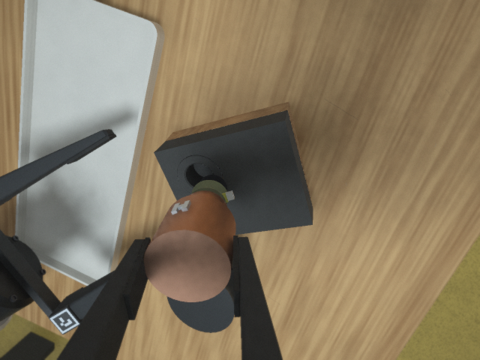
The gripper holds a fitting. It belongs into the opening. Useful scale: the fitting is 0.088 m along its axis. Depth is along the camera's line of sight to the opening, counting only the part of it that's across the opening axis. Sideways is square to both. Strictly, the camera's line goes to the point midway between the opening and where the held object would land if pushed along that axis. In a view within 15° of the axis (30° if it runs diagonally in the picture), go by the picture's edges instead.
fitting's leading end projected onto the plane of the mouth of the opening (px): (214, 185)
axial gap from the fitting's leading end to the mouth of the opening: 2 mm
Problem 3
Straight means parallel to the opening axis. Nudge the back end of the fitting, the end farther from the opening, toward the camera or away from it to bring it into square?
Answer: Away from it
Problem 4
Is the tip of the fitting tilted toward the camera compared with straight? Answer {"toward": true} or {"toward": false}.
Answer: {"toward": false}
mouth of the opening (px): (199, 177)
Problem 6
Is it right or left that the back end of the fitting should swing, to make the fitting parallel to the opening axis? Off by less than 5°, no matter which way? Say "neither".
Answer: neither
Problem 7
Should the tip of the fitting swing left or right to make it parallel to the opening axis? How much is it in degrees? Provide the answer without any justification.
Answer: right, 4°
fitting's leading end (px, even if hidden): (213, 186)
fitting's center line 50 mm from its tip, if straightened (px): (189, 232)
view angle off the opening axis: 35°
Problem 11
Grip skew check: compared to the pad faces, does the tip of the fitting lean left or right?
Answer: right
